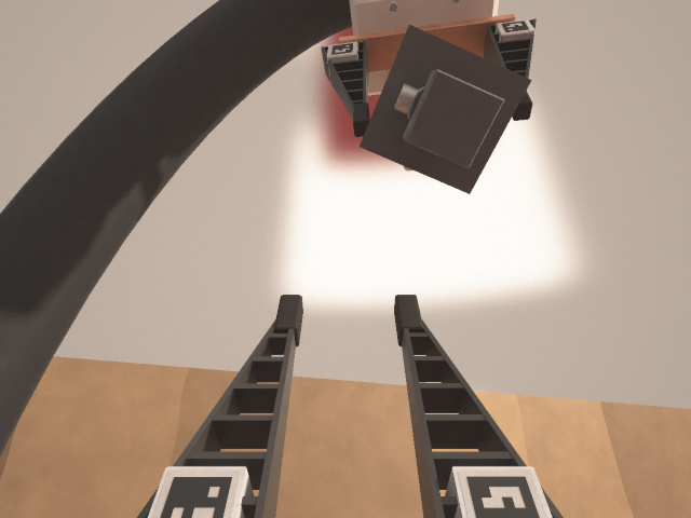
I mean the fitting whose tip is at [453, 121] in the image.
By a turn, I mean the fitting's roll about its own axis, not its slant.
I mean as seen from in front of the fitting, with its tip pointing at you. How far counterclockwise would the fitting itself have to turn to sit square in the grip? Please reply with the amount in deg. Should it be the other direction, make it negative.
28.3
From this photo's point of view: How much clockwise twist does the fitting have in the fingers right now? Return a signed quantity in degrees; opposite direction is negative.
28.3
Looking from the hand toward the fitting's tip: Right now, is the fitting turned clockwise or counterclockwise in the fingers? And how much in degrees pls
28.3° counterclockwise
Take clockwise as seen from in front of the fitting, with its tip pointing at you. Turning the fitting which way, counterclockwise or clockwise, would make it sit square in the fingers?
Counterclockwise
